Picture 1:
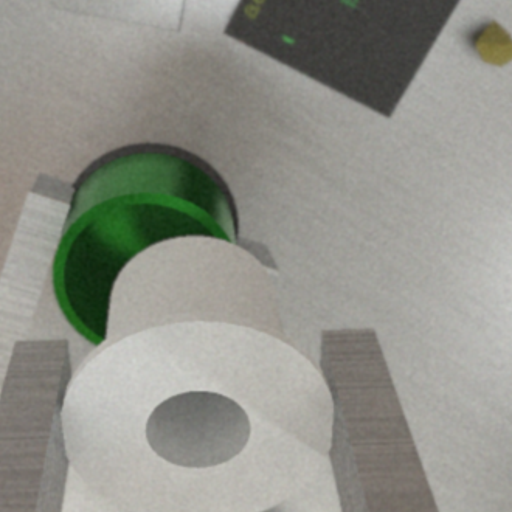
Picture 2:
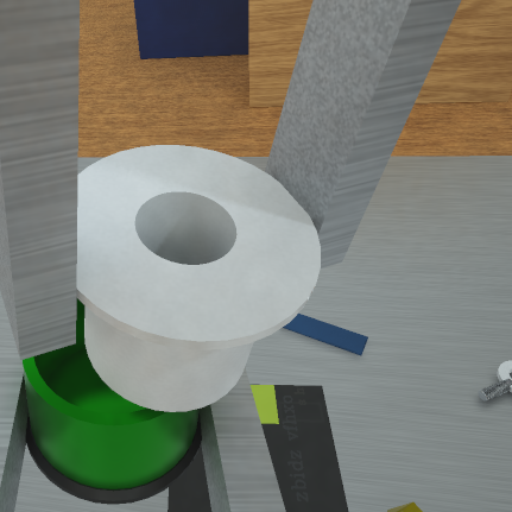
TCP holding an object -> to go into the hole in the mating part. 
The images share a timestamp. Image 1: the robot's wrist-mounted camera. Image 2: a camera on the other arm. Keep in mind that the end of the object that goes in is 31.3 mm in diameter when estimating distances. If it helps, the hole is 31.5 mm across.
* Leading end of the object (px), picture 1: (193, 305)
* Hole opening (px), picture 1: (146, 279)
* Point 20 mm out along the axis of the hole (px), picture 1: (141, 341)
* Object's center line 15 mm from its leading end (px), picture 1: (195, 363)
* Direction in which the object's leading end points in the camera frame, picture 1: [-0.02, -0.41, 0.91]
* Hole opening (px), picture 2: (114, 340)
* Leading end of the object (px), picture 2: (166, 333)
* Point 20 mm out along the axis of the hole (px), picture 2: (114, 264)
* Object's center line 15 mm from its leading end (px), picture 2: (175, 283)
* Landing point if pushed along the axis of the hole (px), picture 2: (165, 344)
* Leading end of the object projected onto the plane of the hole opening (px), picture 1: (193, 297)
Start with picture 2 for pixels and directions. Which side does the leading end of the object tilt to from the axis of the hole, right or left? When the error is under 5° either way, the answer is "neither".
neither
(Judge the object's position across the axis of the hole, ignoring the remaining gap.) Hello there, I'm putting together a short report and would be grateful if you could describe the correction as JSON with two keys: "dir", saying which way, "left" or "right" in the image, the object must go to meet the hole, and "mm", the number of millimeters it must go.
{"dir": "left", "mm": 9.9}
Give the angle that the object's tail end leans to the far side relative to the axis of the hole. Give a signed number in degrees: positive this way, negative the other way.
-6
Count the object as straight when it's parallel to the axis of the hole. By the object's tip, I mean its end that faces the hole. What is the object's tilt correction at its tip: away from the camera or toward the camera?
The tip needs 6° toward the camera.
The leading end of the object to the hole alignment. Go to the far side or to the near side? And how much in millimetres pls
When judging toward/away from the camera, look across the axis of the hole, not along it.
0.1 mm to the far side
